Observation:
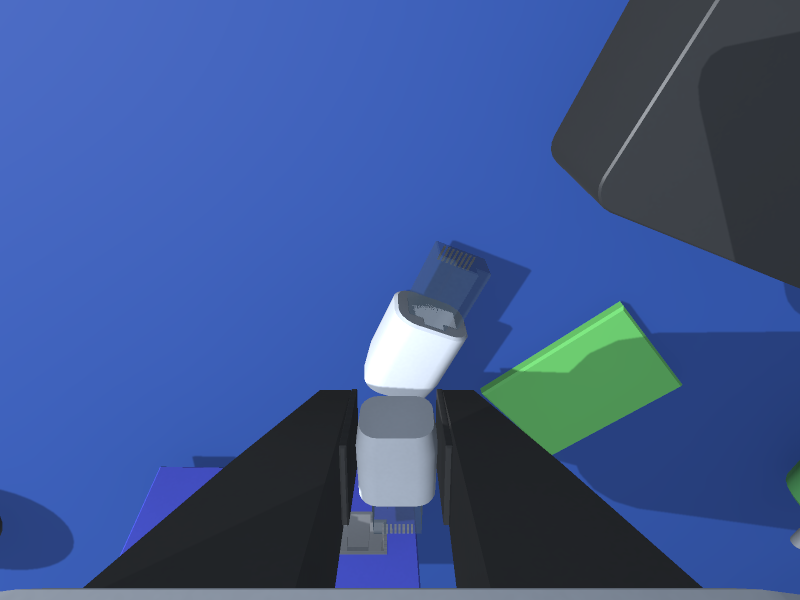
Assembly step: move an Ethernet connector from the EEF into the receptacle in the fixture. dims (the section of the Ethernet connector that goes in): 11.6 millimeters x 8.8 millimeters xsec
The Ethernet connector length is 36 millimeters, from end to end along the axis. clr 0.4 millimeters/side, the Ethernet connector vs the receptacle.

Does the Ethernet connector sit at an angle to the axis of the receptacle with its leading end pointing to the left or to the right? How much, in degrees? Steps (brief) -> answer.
Leading end at [397, 521]
30 mm back along its center line: [396, 435]
If it were straight, that would be at [407, 439]
The difference has a component of 11.0 px to the left
At about 4.68 px/mm, that's 11.0 / 4.68 = 2.4 mm
Its back end leans asin(2.4 / 30) = 5° that way, so its leading end points to the right
Answer: 5° right
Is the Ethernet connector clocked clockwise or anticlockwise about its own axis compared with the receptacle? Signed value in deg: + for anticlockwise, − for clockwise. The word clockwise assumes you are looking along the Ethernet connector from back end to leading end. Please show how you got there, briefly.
Across its leading end, its midline runs from [374, 521] to [421, 521]
Matched to the receptacle, that would run from [374, 522] to [421, 520]
So it's rolled about 2° clockwise
Answer: -2
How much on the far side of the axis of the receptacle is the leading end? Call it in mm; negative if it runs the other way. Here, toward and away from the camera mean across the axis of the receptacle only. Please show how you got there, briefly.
Leading end at [397, 521], receptacle at [358, 536]
Gap along the axis ≈ 2.8 mm
Pushed straight in, it lands at [396, 528]
Its miss has a component of 11.3 px further from the camera
Scale that way ≈ 3.87 px/mm
Offset = 11.3 / 3.87 = 2.9 mm
Answer: 2.9
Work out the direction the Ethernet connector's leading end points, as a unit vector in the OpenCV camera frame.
[0.00, 0.86, 0.52]
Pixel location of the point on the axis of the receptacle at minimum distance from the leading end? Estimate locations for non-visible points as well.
[358, 529]
